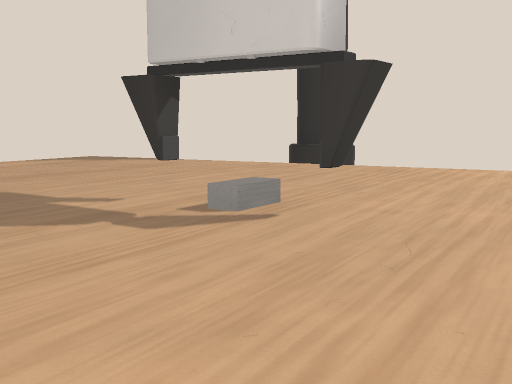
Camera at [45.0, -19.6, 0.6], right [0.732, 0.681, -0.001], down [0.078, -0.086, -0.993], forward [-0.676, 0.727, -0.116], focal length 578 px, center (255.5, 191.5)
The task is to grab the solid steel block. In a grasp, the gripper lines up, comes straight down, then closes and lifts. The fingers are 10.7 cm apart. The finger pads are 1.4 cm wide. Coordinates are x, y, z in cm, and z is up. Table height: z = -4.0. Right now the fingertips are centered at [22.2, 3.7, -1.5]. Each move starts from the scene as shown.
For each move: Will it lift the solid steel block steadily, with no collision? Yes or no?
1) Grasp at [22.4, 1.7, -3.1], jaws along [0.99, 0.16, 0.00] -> Yes
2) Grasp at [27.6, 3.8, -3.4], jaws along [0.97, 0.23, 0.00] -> No
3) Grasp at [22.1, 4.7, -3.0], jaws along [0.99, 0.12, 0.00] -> Yes
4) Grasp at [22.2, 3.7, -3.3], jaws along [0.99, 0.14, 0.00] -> Yes
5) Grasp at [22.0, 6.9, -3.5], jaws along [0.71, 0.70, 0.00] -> No
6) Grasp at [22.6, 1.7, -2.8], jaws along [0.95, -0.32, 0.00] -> No
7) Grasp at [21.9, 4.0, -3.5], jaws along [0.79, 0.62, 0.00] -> Yes
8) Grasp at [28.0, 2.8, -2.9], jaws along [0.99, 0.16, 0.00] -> No
